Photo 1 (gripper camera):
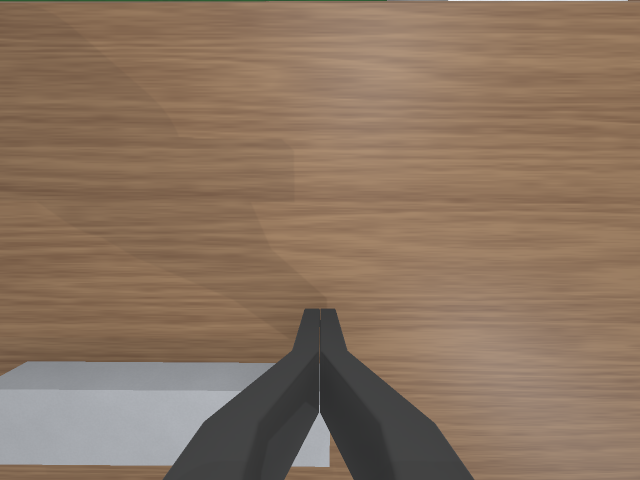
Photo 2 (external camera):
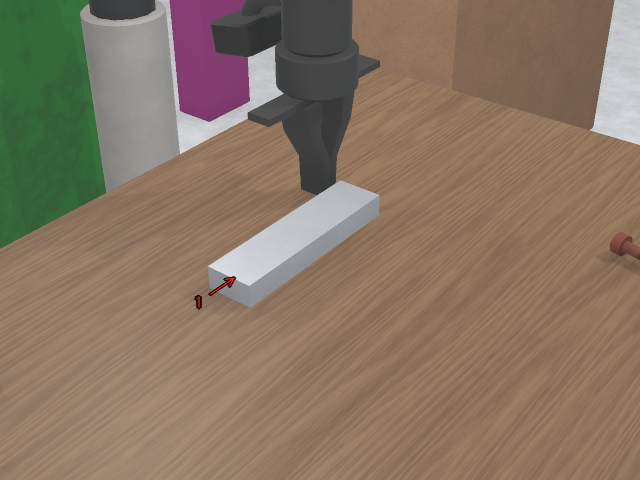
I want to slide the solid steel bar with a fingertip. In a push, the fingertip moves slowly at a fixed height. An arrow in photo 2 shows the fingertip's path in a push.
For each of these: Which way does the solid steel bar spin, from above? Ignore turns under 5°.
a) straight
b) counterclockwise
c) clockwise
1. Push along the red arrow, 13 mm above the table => a
